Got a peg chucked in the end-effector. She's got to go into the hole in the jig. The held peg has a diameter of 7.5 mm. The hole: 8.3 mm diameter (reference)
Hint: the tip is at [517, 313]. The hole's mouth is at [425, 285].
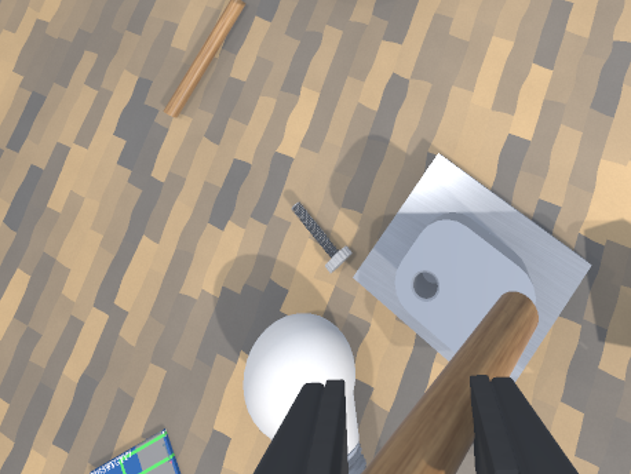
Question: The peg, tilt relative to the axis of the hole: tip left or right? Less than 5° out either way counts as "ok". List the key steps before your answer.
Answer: Tip at [517, 313]
30 mm back along its center line: [455, 406]
If it were straight, that would be at [529, 377]
The difference has a component of 76.7 px left
At about 8.14 px/mm, that's 76.7 / 8.14 = 9.4 mm
Its rear end leans asin(9.4 / 30) = 18° that way, so its tip points right
Answer: right
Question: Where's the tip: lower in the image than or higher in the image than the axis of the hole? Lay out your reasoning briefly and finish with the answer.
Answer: Tip at [517, 313], hole at [425, 285]
Gap along the axis ≈ 85.0 mm
Pushed straight in, it lands at [504, 246]
Its miss has a component of 42.8 px up in the image
Scale that way ≈ 3.21 px/mm
Offset = 42.8 / 3.21 = 13.3 mm
Answer: higher
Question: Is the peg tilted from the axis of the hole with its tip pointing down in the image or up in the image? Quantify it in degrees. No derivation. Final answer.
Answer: up, 9°
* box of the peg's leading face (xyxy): [496, 291, 538, 335]
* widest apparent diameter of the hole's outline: 27 px
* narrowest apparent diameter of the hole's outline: 24 px
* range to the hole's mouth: 19.5 cm
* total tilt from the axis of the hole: 21°
